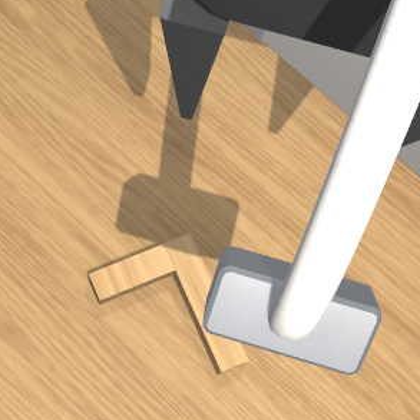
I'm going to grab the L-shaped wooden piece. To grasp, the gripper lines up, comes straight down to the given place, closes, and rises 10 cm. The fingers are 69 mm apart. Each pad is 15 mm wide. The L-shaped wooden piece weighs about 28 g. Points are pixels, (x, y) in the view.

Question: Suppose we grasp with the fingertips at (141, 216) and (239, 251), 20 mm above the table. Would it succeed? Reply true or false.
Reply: false
